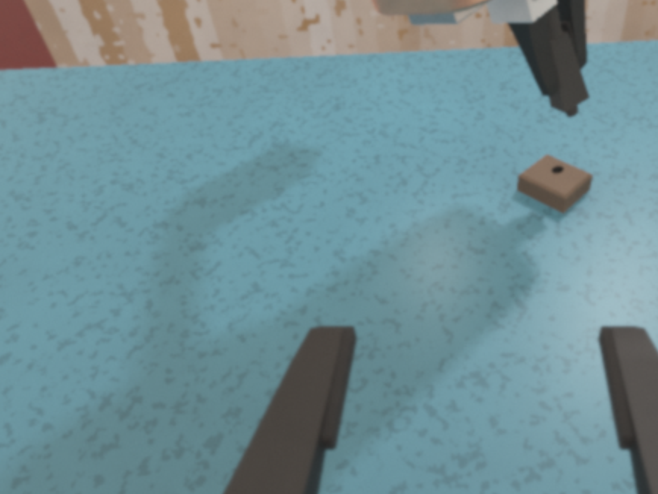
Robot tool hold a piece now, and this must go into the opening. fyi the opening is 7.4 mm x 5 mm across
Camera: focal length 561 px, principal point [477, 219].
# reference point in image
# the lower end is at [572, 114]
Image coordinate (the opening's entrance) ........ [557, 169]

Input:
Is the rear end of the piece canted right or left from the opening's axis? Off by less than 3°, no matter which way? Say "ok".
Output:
Left
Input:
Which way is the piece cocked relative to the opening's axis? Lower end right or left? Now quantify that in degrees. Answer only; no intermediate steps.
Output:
Right, 20°
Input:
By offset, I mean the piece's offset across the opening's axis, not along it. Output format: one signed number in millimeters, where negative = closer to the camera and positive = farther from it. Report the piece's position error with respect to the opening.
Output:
5.6
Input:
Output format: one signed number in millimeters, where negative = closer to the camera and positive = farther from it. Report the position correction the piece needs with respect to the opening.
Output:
-5.6
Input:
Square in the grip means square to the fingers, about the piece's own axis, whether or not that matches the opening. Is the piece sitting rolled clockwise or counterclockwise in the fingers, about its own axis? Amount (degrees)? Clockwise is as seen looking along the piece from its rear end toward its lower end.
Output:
Unclear from this view: somewhere between 36° clockwise and 10° counterclockwise. I'd look again from closer, or from another side.
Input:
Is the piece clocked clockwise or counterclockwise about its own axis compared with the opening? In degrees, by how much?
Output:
Unclear from this view: probably between 51° clockwise and 5° clockwise. A closer look or another angle would help.
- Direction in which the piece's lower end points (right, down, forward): [0.31, 0.76, 0.57]
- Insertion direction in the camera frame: [-0.02, 0.76, 0.65]
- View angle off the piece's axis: 62°
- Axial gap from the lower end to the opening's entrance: 28.4 mm
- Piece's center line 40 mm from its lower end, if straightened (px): [585, 31]
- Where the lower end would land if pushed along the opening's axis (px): [565, 164]
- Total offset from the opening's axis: 6.5 mm
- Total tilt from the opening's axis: 20°
